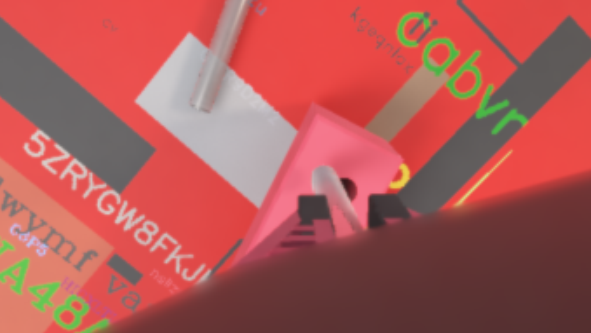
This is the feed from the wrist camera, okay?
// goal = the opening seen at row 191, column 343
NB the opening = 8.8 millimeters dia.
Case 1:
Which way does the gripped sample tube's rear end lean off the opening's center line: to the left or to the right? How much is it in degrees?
right, 1.7 degrees
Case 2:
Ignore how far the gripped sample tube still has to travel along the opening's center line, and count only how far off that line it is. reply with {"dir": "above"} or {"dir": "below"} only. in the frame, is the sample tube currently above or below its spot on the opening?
{"dir": "above"}
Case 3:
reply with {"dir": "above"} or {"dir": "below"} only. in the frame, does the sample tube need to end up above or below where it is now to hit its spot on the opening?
{"dir": "below"}
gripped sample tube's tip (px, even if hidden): (323, 178)
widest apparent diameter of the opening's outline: 28 px
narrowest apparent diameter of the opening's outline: 27 px
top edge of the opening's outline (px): (344, 177)
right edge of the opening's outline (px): (357, 191)
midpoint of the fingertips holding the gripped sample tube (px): (346, 227)
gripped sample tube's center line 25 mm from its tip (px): (330, 196)
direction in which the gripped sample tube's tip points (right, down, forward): [-0.03, -0.34, 0.94]
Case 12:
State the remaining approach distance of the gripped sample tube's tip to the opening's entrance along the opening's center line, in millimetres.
Unclear from nearly end-on: probably 0 to 10 mm. A look from the side would help.
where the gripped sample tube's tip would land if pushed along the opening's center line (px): (322, 173)
